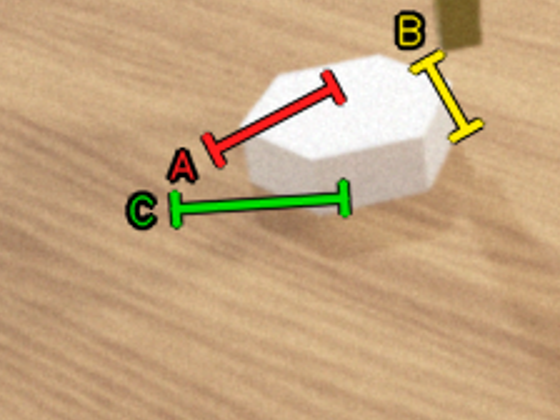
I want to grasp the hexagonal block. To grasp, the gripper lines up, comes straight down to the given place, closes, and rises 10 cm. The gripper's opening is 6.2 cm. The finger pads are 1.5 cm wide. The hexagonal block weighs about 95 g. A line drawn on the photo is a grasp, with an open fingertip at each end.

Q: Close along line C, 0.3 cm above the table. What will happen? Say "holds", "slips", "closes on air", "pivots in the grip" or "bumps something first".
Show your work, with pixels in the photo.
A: Open fingertips: (175, 209) and (344, 198)
Way in: a finger hits the hexagonal block at (339, 139).
Answer: bumps something first
